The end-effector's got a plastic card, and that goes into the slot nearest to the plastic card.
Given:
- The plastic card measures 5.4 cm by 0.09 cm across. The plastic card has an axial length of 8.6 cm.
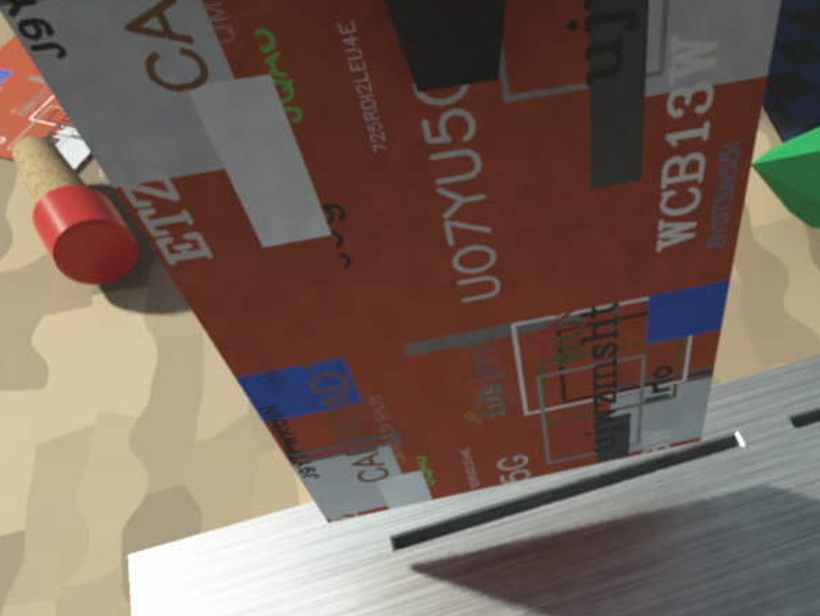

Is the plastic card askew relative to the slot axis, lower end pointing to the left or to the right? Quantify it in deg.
0 degrees
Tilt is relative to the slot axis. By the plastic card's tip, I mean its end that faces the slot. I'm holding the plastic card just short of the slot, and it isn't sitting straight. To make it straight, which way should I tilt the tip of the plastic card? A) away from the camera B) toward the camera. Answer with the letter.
A
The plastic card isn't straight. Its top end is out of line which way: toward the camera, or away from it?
away
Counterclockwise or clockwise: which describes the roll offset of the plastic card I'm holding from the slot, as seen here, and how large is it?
Clockwise, 5°.
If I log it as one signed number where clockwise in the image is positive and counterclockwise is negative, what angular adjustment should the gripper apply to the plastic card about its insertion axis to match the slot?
-5°
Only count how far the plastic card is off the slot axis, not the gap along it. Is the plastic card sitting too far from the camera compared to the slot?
No
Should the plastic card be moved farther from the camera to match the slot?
Yes
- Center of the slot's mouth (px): x=572, y=489
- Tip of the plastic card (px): x=518, y=479
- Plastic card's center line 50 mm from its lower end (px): x=463, y=180
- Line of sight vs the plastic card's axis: 32 degrees
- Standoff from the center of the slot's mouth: 7.2 mm
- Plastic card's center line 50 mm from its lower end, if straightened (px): x=469, y=196
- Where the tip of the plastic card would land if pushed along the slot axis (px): x=522, y=502
